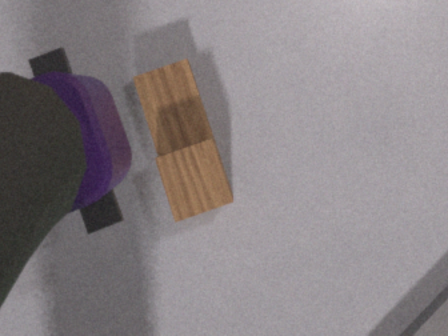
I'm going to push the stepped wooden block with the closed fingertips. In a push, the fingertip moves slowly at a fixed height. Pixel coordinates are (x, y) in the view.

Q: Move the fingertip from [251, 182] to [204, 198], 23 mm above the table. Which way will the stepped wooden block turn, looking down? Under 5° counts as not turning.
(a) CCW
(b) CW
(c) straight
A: b
